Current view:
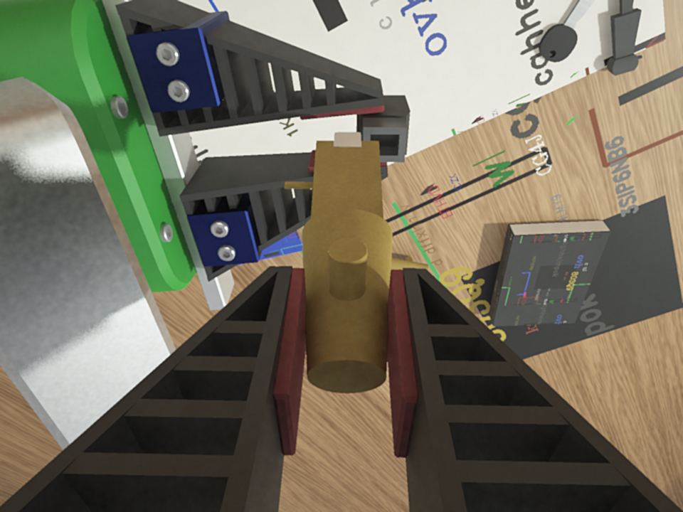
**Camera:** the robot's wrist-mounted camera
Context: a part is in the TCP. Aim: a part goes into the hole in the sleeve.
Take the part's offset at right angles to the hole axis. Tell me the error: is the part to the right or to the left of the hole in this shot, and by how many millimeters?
To the left, 9.0 millimeters
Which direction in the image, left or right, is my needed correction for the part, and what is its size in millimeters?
Right, 9.0 mm
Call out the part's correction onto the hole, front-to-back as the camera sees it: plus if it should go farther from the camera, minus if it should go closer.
+3.1 mm
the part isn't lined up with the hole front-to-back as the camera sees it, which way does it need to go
back, away from the camera
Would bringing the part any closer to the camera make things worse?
Yes
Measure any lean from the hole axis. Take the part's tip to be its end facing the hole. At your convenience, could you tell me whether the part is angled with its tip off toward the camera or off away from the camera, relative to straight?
Toward
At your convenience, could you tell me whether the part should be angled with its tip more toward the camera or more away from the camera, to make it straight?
Away
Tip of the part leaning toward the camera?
Yes
